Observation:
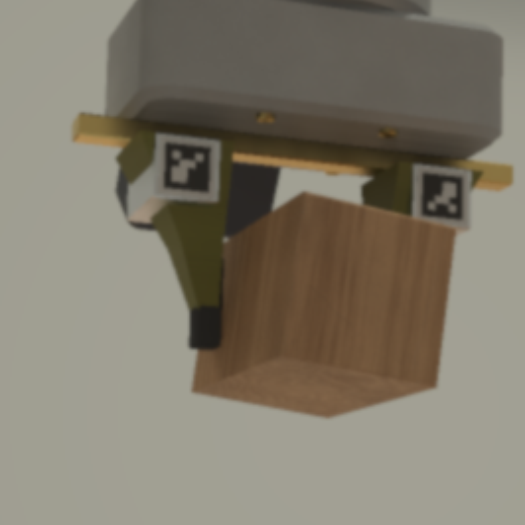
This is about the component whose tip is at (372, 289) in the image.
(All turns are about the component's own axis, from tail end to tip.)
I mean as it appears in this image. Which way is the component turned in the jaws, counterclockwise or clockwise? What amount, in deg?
Clockwise, 7°

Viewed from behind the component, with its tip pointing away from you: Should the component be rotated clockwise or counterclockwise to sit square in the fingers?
Clockwise

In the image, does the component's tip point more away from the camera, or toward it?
Toward

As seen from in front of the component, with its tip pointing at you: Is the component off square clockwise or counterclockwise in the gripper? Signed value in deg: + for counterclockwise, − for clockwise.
-7
